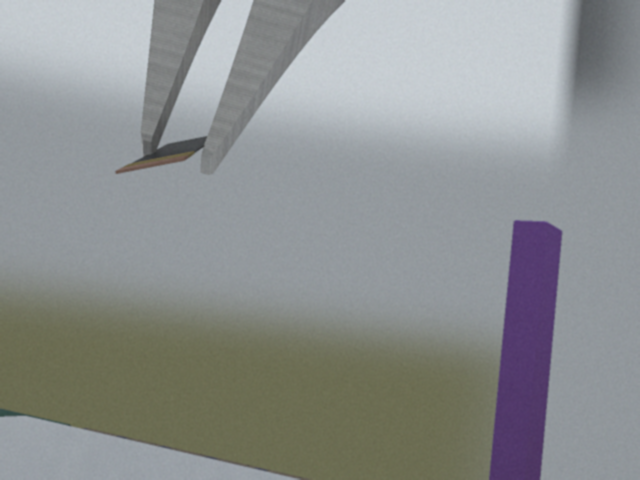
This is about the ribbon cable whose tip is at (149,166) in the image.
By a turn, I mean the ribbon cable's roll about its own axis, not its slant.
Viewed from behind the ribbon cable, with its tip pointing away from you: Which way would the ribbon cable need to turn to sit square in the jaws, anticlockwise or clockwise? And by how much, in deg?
anticlockwise, 26.1°

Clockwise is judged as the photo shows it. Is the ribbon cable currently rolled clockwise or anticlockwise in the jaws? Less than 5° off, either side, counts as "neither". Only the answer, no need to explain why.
anticlockwise

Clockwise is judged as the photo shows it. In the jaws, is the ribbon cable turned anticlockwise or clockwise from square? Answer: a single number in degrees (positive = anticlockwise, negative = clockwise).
26.1
